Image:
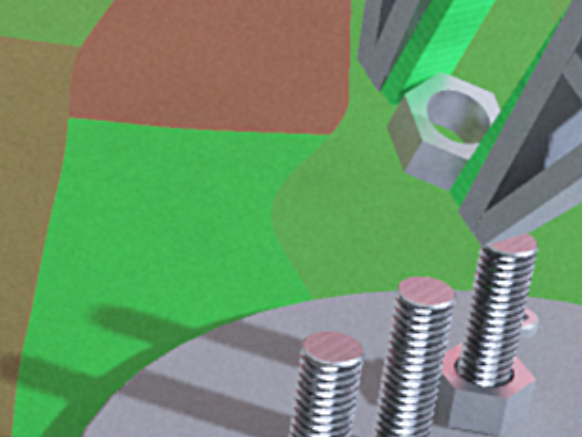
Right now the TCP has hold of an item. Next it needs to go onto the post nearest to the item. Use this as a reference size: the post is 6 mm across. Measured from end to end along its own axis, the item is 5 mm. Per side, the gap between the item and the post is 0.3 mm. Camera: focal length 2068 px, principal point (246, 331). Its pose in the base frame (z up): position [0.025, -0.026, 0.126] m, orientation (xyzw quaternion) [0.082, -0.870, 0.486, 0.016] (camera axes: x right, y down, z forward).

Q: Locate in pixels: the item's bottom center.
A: (437, 150)

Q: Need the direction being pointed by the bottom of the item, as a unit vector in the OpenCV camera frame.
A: [-0.31, 0.55, 0.78]

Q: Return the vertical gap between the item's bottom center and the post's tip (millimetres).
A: 13.3

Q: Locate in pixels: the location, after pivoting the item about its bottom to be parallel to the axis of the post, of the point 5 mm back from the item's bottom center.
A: (446, 103)

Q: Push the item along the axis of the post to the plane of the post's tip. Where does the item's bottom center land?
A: (417, 268)

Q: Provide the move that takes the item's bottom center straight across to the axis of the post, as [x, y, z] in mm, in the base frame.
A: [-1.2, 4.0, 0.0]

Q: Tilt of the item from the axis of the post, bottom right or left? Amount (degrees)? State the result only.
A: 16° left

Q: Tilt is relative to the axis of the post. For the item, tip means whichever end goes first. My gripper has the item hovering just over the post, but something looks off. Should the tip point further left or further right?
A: Further right.

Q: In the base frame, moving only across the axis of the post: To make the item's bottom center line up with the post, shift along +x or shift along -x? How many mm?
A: 1.2 mm -x

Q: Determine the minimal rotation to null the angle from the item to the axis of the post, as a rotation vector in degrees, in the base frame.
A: [20, 15, 0]

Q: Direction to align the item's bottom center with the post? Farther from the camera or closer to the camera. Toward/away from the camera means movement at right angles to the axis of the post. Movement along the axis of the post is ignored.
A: closer

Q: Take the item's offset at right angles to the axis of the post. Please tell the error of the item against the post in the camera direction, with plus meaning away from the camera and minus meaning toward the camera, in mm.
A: +4.0 mm

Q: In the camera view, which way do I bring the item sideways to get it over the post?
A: To the right

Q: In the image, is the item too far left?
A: Yes

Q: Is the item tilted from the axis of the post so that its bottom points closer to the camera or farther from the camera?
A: farther

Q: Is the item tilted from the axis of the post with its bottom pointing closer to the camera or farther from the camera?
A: farther
